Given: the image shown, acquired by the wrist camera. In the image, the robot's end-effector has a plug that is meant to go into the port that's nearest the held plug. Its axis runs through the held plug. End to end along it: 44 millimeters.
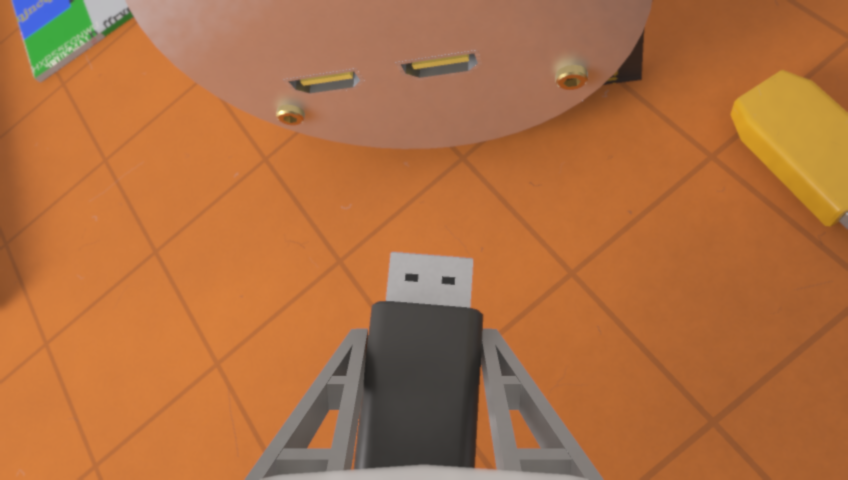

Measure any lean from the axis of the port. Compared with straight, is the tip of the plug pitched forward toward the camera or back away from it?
The tip is pitched forward toward the camera.
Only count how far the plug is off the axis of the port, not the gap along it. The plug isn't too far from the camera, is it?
No, it isn't.
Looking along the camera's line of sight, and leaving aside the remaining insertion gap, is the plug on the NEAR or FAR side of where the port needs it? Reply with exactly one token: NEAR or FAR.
NEAR
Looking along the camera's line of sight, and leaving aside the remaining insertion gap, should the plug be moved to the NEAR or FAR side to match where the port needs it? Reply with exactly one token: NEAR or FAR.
FAR
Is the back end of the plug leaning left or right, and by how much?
Left, 3°
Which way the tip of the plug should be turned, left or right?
It should be turned to the left.
